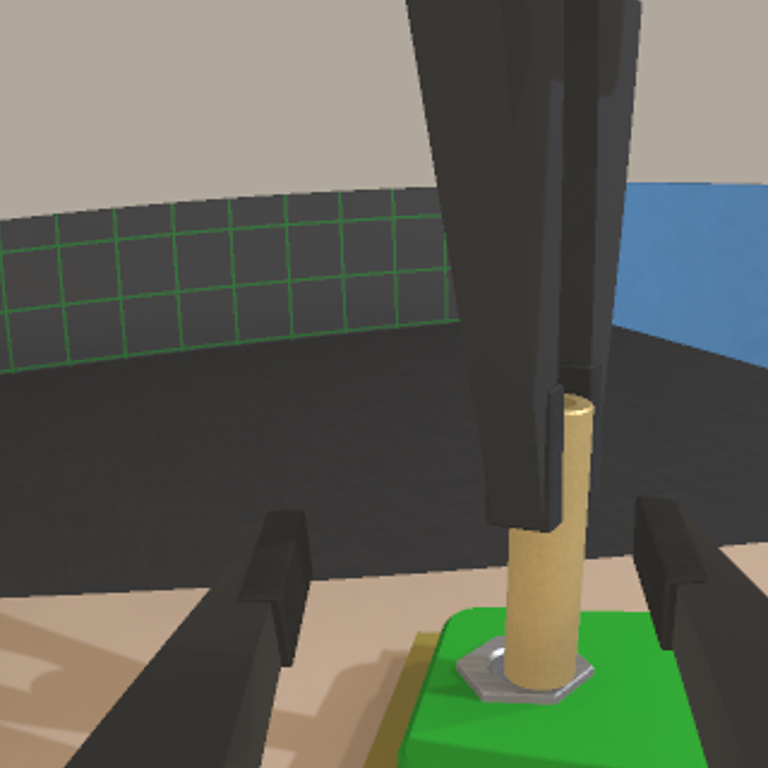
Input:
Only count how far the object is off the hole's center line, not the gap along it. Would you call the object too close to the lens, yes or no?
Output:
Yes
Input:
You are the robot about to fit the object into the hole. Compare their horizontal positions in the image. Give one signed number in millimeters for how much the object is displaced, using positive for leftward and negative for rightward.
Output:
-2.9 mm
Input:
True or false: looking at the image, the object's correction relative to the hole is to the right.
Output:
False
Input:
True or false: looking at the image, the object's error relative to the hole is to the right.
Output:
True
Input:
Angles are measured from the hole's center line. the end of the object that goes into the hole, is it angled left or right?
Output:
left
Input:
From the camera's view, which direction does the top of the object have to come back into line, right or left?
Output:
Left
